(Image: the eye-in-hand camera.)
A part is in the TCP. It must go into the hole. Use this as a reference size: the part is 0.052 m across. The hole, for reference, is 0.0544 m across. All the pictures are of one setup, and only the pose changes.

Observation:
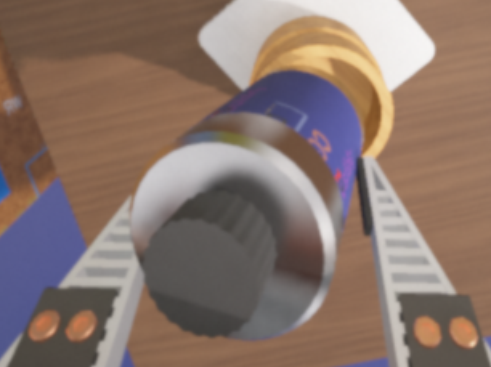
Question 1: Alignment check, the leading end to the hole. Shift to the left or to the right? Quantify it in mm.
Right, 8 mm

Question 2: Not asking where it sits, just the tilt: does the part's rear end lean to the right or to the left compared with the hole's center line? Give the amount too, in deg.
Left, 13.4°
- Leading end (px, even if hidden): x=301, y=124
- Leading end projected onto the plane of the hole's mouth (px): x=301, y=116

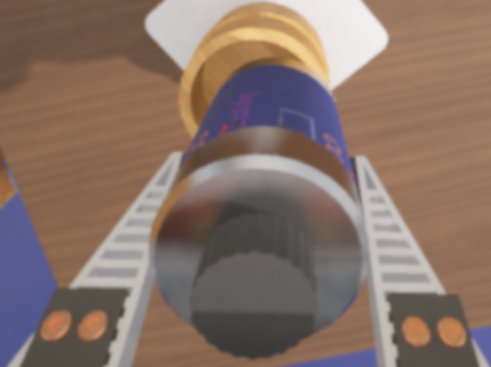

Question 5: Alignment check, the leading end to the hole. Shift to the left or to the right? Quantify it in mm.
Left, 9 mm

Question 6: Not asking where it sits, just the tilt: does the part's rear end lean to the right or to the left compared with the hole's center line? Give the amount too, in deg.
0.0°
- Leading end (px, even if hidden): x=274, y=115
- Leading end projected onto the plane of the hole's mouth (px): x=275, y=112

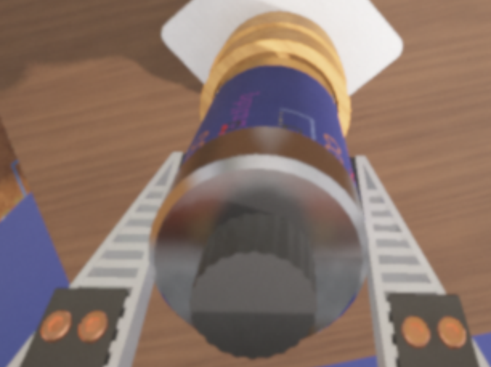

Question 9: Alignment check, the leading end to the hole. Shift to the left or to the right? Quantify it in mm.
0 mm

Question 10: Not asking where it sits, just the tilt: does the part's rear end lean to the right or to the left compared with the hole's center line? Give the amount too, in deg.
0.0°
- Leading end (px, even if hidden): x=274, y=115
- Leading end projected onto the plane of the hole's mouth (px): x=275, y=112

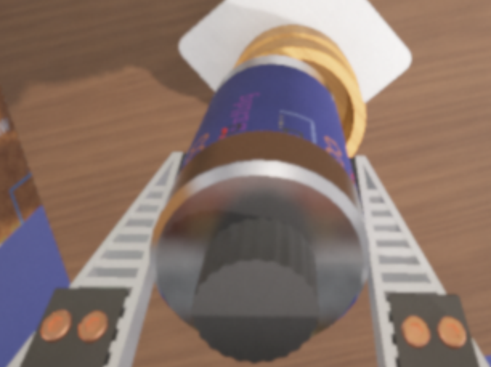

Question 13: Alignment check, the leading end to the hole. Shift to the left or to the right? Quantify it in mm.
Right, 8 mm

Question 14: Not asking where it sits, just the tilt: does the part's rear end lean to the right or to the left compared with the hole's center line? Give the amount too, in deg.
Right, 0.3°
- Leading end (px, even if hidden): x=273, y=113
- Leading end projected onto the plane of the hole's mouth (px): x=274, y=106

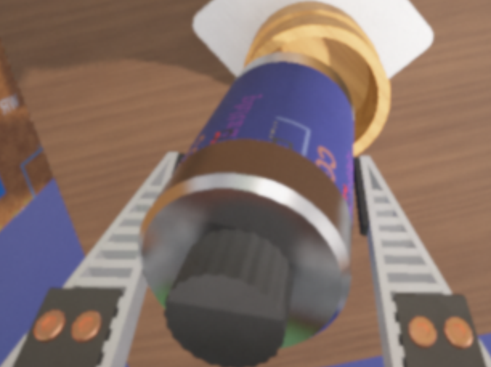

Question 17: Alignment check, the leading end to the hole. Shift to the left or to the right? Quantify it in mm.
Right, 10 mm

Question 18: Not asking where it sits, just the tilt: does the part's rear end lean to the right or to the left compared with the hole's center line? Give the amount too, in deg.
Left, 8.4°
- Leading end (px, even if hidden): x=291, y=108
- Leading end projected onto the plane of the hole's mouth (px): x=291, y=104

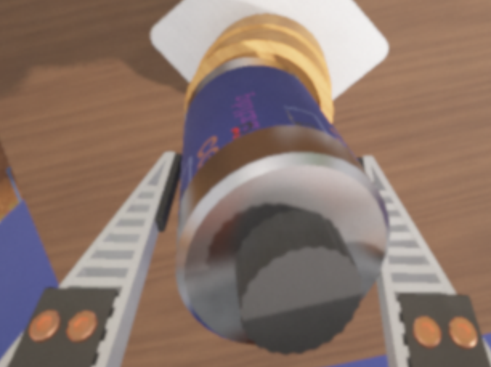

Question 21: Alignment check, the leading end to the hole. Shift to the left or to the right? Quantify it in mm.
Right, 4 mm

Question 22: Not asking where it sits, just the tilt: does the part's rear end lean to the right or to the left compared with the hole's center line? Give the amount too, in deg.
Right, 12.7°
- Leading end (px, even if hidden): x=249, y=115
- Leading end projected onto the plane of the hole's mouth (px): x=250, y=109
